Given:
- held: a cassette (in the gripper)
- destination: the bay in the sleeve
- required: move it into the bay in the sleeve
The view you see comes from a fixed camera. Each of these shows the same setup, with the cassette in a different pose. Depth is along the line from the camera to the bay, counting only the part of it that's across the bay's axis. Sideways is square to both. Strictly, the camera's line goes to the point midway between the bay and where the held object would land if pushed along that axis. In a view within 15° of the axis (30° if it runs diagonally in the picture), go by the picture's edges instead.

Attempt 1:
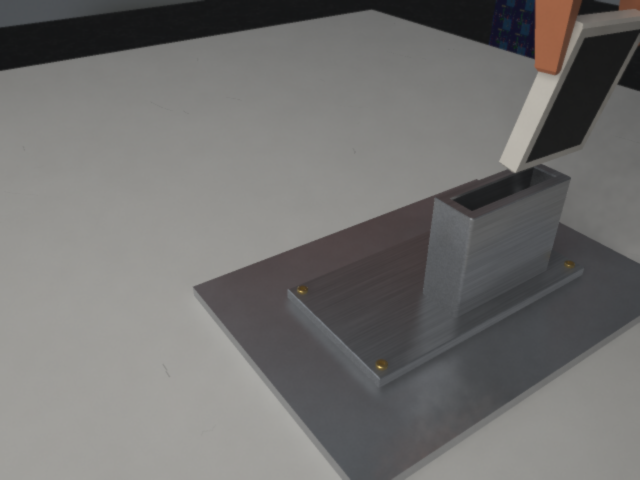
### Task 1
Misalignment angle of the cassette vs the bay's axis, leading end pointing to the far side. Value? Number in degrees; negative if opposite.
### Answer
2
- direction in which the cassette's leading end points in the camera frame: [-0.18, 0.76, 0.63]

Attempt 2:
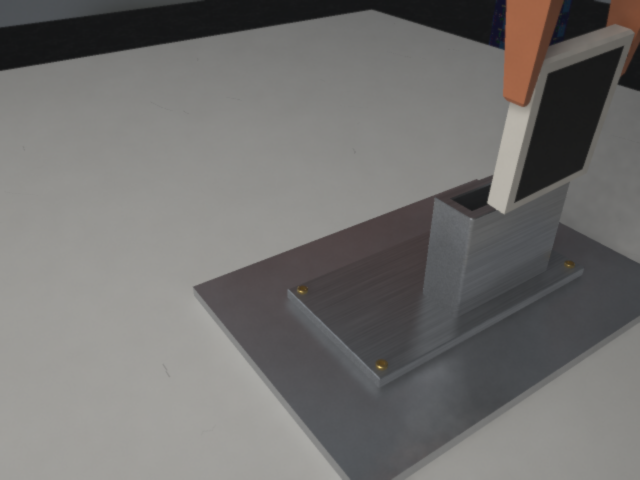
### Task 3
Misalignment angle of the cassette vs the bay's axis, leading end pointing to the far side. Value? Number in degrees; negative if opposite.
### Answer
6
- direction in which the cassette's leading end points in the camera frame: [0.00, 0.77, 0.64]

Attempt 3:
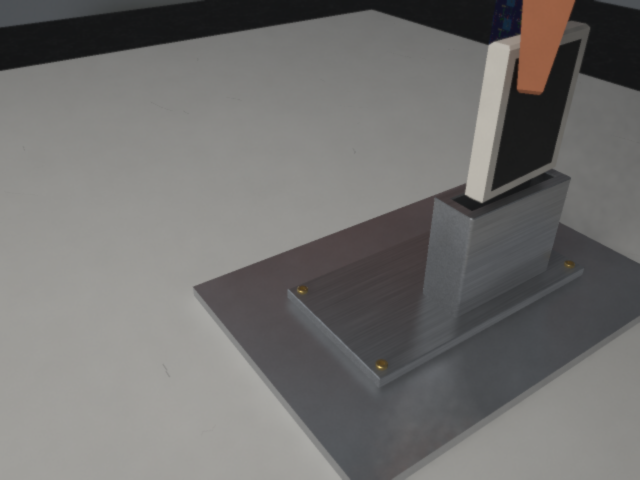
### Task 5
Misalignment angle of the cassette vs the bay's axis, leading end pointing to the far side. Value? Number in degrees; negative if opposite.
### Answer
0
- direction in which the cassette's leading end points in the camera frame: [0.00, 0.83, 0.56]

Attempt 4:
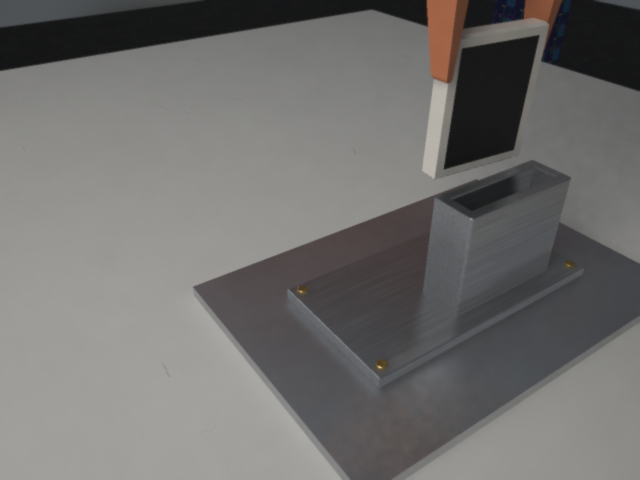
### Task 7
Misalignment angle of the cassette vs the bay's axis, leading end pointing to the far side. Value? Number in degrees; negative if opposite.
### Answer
1
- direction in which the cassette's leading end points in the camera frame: [-0.02, 0.82, 0.57]

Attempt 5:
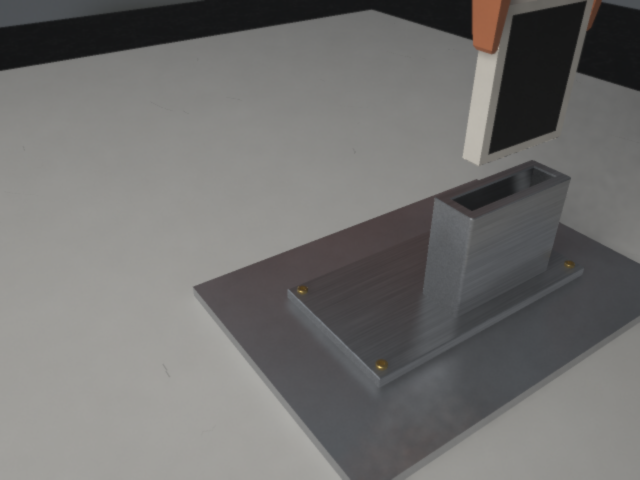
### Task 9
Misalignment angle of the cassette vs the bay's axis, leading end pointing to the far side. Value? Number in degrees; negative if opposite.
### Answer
0
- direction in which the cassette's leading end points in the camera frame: [0.00, 0.83, 0.56]

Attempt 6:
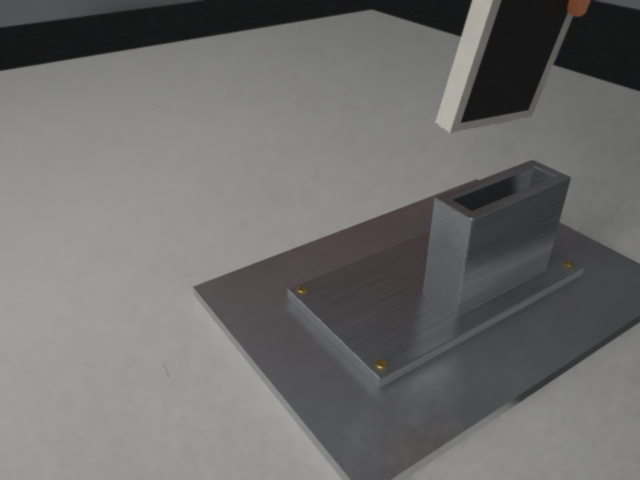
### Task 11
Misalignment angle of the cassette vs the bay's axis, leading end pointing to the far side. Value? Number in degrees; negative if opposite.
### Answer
1
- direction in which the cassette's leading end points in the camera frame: [-0.15, 0.78, 0.61]

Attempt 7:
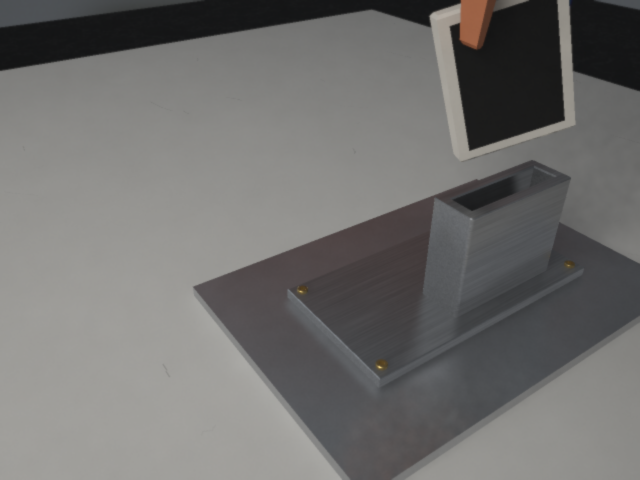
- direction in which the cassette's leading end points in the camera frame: [0.27, 0.81, 0.52]
